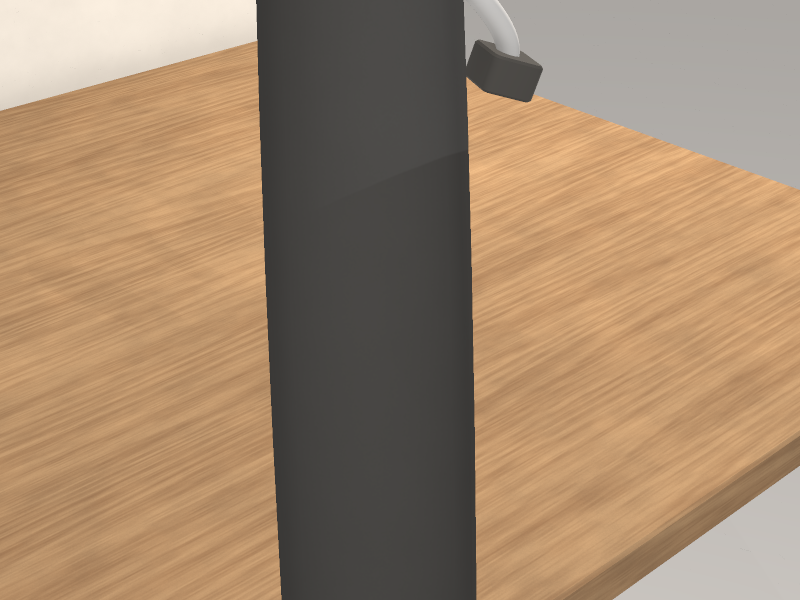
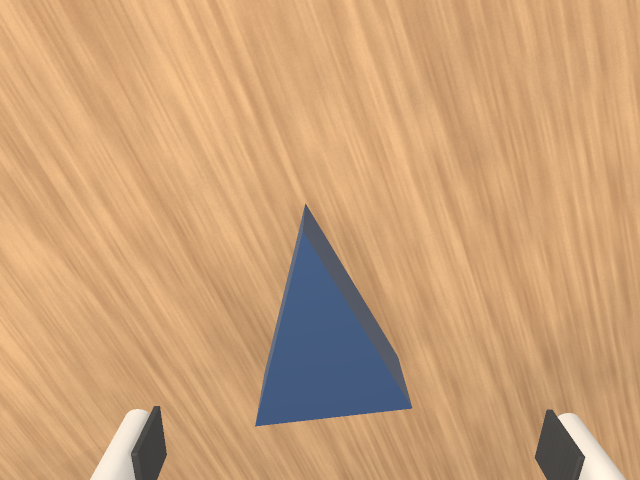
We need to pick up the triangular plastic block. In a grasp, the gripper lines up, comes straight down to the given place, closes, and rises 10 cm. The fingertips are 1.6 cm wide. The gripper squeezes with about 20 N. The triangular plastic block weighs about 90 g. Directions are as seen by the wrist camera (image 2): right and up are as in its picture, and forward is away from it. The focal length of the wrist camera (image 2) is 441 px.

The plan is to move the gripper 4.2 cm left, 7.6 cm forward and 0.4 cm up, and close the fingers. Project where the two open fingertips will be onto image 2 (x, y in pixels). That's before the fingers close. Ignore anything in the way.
(129, 343) and (353, 345)

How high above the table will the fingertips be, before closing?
2.2 cm

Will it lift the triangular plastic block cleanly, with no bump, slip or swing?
No.
